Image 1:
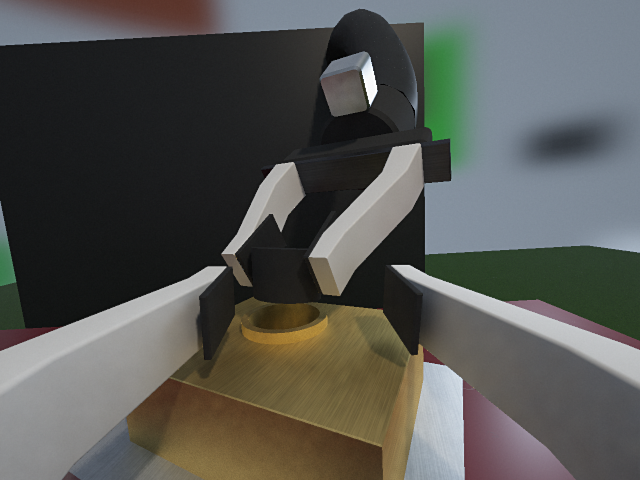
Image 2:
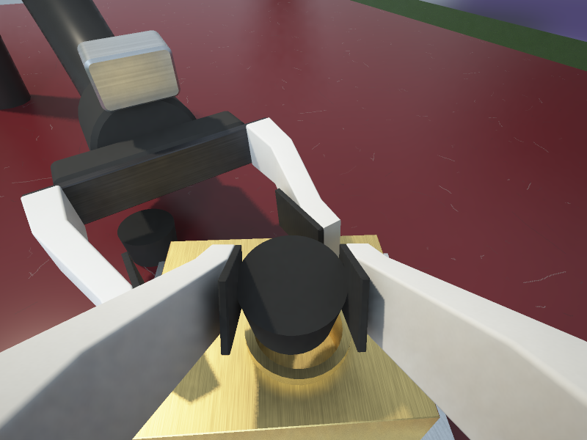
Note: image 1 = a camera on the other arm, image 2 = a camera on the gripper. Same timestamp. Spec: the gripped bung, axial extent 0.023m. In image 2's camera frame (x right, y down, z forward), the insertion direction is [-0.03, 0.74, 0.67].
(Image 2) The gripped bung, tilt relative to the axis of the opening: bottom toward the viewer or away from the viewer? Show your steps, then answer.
Bottom at (291, 310)
20 mm back along its center line: (291, 284)
If it were straight, that would be at (292, 276)
The difference has a component of 7.5 px toward the viewer
At about 2.46 px/mm, that's 7.5 / 2.46 = 3.0 mm
Its tail end leans asin(3.0 / 20) = 9° that way, so its bottom points away from the viewer
=> Away

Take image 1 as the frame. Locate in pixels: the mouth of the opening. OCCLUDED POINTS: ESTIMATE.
(284, 314)

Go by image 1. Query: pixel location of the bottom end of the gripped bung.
(287, 296)

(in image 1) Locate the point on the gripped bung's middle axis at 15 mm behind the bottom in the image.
(288, 265)

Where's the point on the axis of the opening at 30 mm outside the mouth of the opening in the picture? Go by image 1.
(280, 253)

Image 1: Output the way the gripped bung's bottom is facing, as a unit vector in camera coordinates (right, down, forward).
[-0.03, 1.00, 0.01]

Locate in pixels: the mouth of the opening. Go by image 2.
(298, 324)

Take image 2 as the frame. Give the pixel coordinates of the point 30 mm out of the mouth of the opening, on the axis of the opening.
(300, 276)

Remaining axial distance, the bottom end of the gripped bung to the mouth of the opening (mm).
9.4 mm

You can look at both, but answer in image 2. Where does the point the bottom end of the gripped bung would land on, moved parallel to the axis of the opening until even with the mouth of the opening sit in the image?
(291, 324)

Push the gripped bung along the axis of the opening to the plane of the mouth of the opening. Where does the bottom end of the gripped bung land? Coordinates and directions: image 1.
(289, 315)

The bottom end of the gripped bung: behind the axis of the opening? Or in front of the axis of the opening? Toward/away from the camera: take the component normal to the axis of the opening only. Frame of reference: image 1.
In front

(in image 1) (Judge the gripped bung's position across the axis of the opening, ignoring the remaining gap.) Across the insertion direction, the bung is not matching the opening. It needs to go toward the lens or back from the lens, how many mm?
Back from the lens, 1.8 mm.
